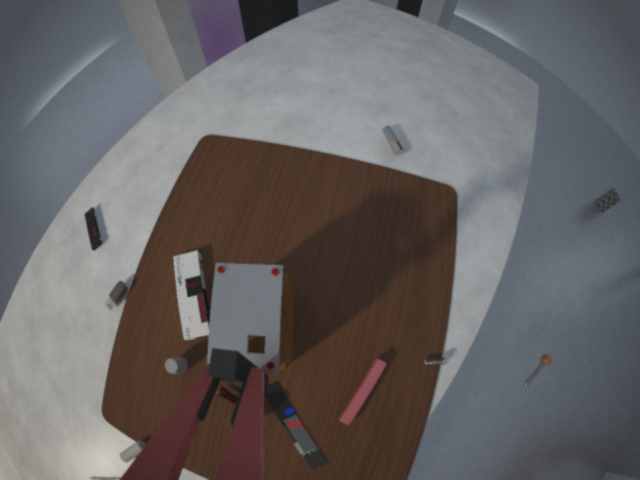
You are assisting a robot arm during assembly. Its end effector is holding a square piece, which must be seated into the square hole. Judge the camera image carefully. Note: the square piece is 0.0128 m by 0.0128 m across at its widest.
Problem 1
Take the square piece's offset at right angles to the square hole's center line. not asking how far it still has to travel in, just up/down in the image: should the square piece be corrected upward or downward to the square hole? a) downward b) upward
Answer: b

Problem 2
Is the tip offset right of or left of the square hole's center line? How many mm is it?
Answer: right, 4 mm

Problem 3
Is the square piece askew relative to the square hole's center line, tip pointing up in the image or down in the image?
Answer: down

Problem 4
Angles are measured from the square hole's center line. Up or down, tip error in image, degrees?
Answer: Down 16.1°

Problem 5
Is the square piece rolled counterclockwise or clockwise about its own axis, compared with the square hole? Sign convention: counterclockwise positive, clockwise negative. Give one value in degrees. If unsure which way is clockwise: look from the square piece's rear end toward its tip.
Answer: -0.2

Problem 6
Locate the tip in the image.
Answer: (259, 383)

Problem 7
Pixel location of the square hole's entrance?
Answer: (256, 344)

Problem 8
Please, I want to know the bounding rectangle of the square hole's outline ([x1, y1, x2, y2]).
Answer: [247, 334, 265, 353]

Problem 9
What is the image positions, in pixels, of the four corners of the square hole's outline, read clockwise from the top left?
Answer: (248, 334), (265, 336), (264, 353), (247, 352)

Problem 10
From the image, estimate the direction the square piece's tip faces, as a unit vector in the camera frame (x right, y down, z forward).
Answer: [0.01, 0.60, 0.80]

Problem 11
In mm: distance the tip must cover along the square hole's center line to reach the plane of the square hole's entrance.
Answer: Unclear from nearly end-on: probably 0 to 15 mm. A look from the side would settle it.

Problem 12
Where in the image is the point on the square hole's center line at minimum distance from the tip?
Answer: (254, 344)

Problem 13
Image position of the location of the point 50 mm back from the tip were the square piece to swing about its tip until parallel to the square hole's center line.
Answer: (240, 397)

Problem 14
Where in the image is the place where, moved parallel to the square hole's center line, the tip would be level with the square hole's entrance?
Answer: (260, 382)

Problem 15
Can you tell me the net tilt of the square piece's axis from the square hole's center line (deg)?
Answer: 16.1°
